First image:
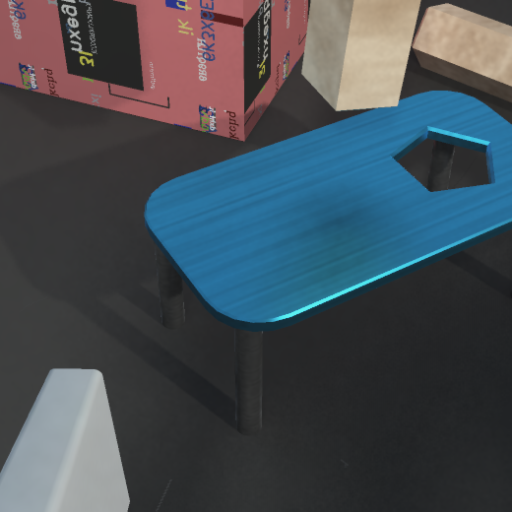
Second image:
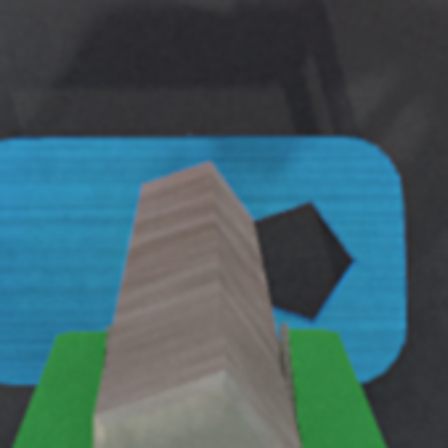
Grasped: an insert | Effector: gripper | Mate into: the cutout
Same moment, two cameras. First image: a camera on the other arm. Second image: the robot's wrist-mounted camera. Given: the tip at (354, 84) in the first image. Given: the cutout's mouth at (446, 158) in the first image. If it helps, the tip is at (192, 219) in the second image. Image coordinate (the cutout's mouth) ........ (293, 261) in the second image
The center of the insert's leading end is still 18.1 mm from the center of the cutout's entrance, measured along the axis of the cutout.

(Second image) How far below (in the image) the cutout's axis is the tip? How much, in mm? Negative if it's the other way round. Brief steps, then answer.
Tip at (192, 219), cutout at (293, 261)
Gap along the axis ≈ 18.1 mm
Pushed straight in, it lands at (194, 207)
Its miss has a component of 53.4 px toward the top of the picture
Scale that way ≈ 5.73 px/mm
Offset = 53.4 / 5.73 = 9.3 mm
Final answer: -9.3

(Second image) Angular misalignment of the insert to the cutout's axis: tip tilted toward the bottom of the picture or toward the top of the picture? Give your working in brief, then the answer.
Tip at (192, 219)
50 mm back along its center line: (191, 305)
If it were straight, that would be at (184, 263)
The difference has a component of 42.3 px toward the bottom of the picture
At about 8.13 px/mm, that's 42.3 / 8.13 = 5.2 mm
Its rear end leans asin(5.2 / 50) = 6° that way, so its tip points toward the top of the picture
Final answer: up

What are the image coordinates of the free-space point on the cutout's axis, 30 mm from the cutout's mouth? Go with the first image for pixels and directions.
(468, 27)

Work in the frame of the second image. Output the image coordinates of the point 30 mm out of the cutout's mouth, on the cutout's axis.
(305, 289)

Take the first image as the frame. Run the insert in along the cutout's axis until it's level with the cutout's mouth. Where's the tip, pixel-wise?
(347, 160)

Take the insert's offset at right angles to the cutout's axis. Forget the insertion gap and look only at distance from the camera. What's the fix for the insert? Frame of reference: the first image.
Move it away from the camera.

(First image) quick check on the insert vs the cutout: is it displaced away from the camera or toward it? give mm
toward the camera, 4.4 mm
